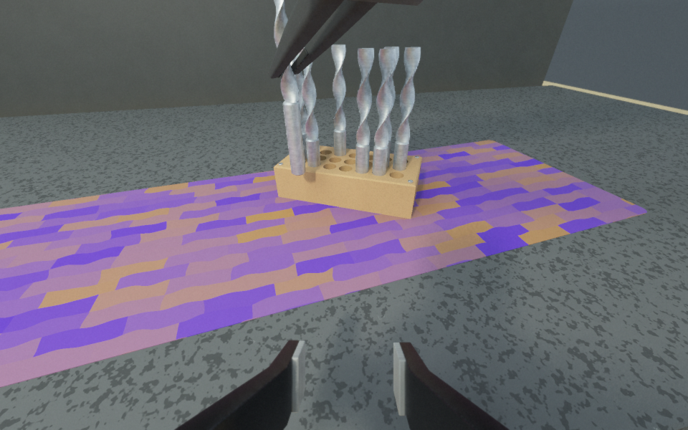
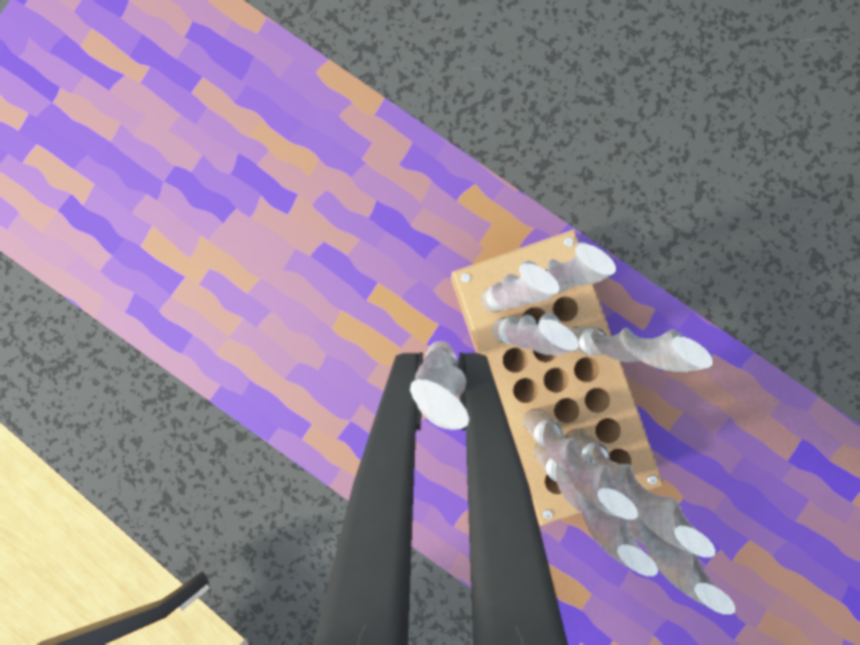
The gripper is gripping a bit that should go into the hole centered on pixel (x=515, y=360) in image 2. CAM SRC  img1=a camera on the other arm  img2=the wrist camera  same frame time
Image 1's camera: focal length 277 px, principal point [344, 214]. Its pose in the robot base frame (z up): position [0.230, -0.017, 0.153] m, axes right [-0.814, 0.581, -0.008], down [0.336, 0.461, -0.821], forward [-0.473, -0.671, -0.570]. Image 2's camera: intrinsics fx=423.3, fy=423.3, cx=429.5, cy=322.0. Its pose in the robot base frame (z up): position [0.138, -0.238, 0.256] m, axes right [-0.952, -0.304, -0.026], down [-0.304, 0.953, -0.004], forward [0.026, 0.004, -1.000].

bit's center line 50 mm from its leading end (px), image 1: [292, 115]
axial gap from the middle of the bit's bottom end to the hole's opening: 7.1 mm
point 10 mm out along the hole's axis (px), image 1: [329, 156]
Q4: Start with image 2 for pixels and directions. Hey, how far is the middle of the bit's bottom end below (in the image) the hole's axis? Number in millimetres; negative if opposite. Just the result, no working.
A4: -3.8
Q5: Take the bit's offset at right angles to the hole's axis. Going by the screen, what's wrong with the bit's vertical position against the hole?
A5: It's high
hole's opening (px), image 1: [329, 166]
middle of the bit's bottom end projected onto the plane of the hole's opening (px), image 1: [299, 180]
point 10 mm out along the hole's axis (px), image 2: [518, 361]
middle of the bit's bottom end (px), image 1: [298, 173]
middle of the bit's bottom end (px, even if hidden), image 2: [440, 353]
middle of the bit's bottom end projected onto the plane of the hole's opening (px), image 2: [440, 352]
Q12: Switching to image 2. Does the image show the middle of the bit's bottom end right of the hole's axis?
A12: no
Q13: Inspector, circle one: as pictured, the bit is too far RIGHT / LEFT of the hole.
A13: Left
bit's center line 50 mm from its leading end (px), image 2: [440, 362]
